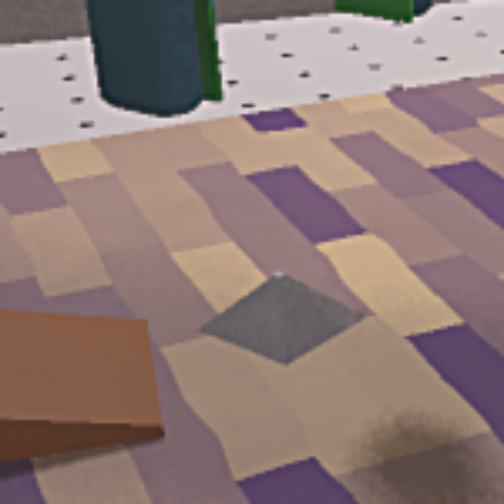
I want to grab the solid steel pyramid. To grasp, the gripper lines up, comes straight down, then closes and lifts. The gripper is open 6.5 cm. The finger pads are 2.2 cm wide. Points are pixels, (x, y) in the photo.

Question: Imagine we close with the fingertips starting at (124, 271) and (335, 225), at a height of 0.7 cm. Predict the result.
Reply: The fingers miss it, and close on air.
